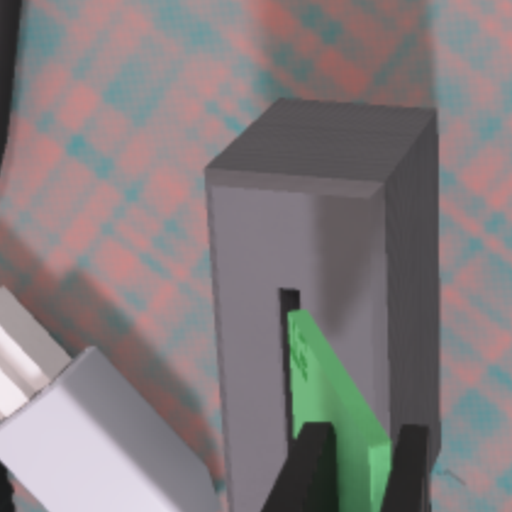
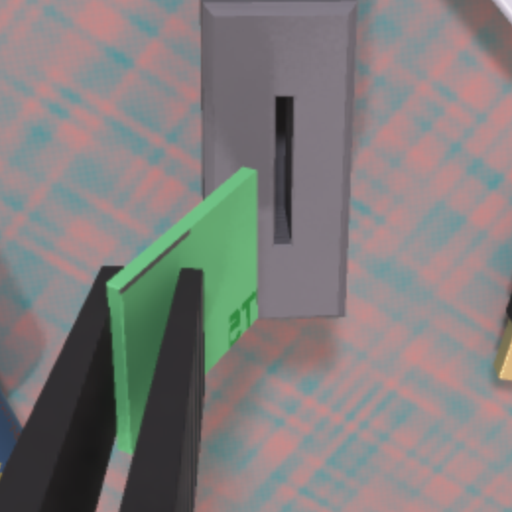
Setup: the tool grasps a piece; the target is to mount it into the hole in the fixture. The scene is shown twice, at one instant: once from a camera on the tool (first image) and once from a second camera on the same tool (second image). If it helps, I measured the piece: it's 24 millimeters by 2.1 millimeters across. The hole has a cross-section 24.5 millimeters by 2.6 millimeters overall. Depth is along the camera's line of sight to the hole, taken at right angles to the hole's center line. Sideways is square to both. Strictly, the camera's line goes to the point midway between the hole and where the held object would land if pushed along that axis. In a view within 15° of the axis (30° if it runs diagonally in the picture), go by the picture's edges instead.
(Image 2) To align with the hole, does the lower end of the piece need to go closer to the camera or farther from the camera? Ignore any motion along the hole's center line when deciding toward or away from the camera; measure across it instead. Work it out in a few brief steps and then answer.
Image 2: leading end at (251, 243), hole at (283, 173)
Image 1: leading end at (301, 406), hole at (292, 379)
Let g be the gap along the axis, d the offset away from image 2's camera, and s the offset to the right in image 2
s ≈ -6.1 mm
In image 2 it looks 8.8 mm out along the axis: 0.45 g + 0.89 d + 0.03 s = 8.8
In image 1 it looks 2.0 mm out along the axis: 0.57 g - 0.64 d + 0.52 s = 2.0
Solving: g = 13.0 mm, d = 3.5 mm
Answer: Closer
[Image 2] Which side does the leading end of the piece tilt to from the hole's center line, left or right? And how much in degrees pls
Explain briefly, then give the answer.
Leading end at (251, 243)
30 mm back along its center line: (128, 362)
If it were straight, that would be at (265, 373)
The difference has a component of 136.9 px left
At about 8.53 px/mm, that's 136.9 / 8.53 = 16.0 mm
Its rear end leans asin(16.0 / 30) = 32° that way, so its leading end points right
Answer: 32° right
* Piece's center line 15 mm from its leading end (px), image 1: (336, 469)
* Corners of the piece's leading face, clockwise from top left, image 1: (287, 311), (305, 308), (314, 496), (297, 499)
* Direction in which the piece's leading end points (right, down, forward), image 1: [-0.39, -0.31, 0.87]
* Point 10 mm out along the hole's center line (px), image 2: (289, 204)
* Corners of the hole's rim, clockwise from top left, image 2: (276, 97), (293, 97), (291, 244), (274, 245)
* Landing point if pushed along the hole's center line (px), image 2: (246, 200)
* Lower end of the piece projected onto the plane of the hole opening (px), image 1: (335, 352)
